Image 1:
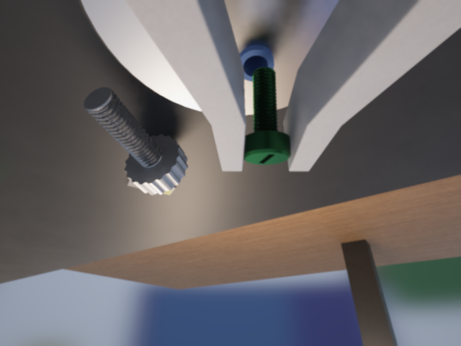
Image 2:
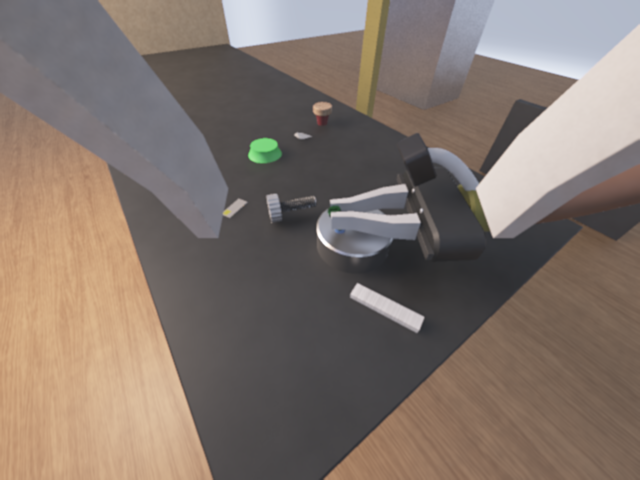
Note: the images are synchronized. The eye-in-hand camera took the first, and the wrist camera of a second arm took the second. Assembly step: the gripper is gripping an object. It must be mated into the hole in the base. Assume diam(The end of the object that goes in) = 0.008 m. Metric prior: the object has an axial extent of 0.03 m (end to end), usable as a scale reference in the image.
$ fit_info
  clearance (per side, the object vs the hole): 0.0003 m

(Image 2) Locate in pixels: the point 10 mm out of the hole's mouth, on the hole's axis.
(340, 222)

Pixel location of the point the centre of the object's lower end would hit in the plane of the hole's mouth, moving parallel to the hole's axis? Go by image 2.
(340, 229)

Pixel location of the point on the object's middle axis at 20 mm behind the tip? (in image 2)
(336, 216)

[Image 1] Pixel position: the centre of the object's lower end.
(264, 73)

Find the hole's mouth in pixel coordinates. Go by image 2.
(340, 228)

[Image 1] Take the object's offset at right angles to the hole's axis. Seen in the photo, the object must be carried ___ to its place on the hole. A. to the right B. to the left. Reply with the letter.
B

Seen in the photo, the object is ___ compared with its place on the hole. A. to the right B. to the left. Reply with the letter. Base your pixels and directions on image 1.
A

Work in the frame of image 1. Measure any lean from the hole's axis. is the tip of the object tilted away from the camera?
no

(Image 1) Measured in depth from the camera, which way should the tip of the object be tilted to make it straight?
Away from the camera

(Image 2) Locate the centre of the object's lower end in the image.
(340, 227)

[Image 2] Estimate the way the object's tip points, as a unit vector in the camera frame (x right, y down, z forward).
[0.30, 0.64, 0.70]

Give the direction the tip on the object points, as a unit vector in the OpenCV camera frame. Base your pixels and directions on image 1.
[0.01, -0.97, 0.23]

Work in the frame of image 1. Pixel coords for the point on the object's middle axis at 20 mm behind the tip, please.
(265, 128)

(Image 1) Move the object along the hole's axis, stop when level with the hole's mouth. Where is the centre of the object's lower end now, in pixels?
(263, 66)

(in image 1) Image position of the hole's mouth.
(255, 66)

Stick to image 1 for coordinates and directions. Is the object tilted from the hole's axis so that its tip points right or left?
right

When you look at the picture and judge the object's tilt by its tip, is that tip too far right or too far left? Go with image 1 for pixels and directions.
The tip is too far right.

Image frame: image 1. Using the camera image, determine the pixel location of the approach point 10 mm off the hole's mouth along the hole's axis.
(257, 86)

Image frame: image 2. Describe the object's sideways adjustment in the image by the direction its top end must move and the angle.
Right, 18.3°
